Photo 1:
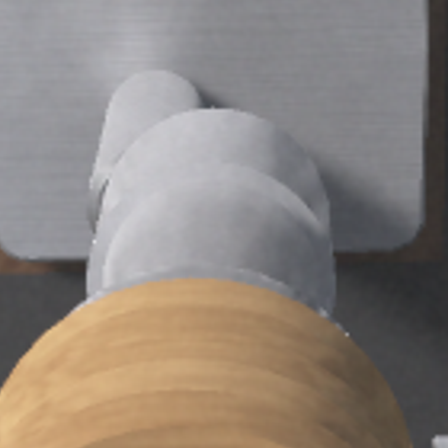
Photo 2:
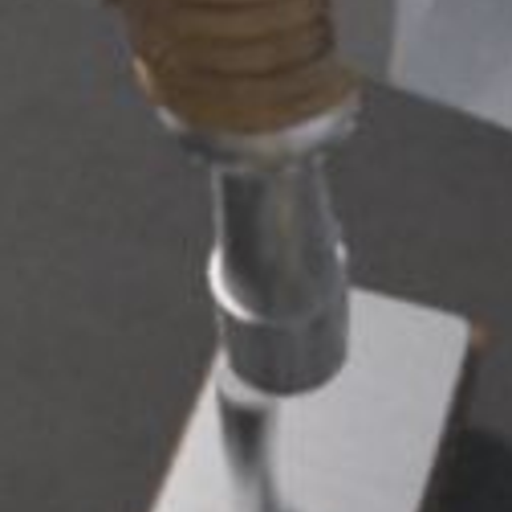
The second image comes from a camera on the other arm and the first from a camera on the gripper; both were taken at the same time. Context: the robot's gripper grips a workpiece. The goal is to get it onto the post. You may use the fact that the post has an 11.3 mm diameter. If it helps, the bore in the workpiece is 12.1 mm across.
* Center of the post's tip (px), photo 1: [145, 210]
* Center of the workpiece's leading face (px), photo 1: [215, 221]
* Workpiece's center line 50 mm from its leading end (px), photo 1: [202, 414]
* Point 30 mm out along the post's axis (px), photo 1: [135, 292]
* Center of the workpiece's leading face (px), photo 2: [286, 342]
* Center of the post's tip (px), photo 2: [247, 380]
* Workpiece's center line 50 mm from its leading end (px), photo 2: [262, 127]
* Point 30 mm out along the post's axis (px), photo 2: [237, 269]
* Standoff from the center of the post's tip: 12.0 mm
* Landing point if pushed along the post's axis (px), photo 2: [287, 383]
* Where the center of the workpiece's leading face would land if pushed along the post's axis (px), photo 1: [215, 192]
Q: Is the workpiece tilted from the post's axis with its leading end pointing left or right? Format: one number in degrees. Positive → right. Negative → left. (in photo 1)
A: 1.2
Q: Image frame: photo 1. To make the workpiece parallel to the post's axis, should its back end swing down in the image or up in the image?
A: Up
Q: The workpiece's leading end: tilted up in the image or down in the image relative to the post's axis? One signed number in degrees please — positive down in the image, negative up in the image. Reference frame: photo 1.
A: -2.1
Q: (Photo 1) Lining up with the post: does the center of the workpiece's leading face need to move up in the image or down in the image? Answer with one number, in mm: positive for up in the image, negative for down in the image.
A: -1.7
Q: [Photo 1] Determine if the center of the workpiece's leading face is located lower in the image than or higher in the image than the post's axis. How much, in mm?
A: Higher, 1.7 mm
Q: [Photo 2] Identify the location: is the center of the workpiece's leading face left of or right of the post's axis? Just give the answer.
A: Right
